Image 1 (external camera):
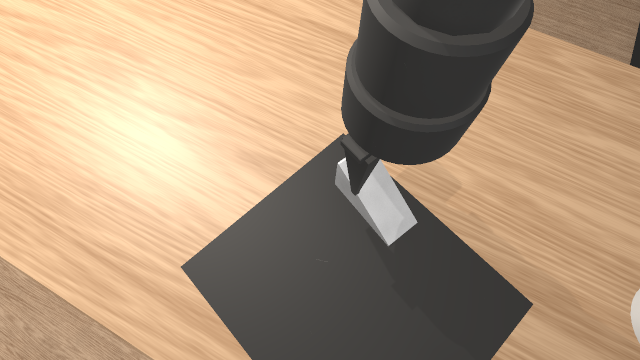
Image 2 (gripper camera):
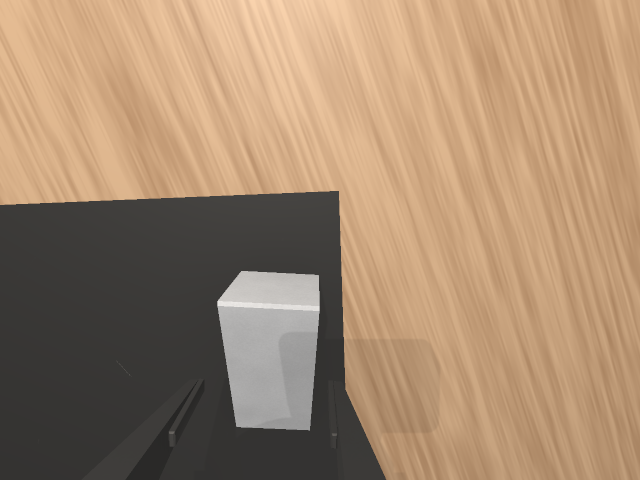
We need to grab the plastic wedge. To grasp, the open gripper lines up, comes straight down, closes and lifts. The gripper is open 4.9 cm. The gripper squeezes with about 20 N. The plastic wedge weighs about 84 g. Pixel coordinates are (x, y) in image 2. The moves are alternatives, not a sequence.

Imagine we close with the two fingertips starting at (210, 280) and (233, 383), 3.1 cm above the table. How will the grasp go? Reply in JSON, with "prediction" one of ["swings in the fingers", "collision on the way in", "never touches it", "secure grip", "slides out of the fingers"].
{"prediction": "slides out of the fingers"}

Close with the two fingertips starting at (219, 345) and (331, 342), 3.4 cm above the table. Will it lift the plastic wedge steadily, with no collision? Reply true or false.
true

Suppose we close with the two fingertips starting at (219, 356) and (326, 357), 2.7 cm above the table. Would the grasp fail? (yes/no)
no

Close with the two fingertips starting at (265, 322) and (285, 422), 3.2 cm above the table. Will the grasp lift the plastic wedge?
No

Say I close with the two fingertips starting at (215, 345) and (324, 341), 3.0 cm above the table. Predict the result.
It's held firmly, and lifts cleanly.

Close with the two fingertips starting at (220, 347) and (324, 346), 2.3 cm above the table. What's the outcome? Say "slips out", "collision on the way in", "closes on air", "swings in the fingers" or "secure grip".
secure grip

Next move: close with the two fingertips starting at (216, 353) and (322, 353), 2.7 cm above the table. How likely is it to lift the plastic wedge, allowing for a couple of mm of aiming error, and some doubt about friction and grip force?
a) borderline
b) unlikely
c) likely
c

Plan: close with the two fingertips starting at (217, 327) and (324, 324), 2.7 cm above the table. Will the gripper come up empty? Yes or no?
No
